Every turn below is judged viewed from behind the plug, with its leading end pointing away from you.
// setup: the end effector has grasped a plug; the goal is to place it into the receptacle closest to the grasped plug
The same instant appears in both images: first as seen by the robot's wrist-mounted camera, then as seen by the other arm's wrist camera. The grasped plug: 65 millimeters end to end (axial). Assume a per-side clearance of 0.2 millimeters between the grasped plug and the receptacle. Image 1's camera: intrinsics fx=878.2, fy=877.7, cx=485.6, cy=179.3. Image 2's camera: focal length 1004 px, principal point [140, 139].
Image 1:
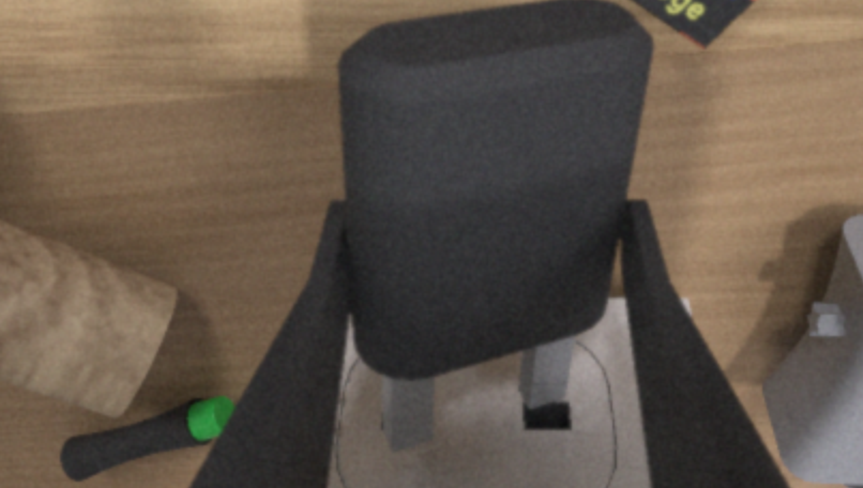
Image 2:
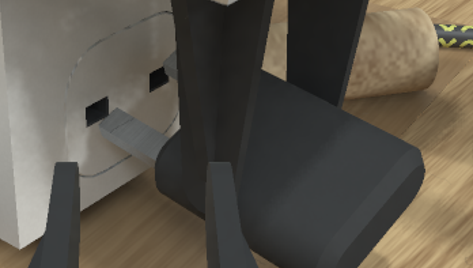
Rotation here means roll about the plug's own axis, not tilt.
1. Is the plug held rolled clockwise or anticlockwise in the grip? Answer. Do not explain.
anticlockwise
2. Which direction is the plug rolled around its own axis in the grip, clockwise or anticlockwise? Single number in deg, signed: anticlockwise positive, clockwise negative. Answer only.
+23.4
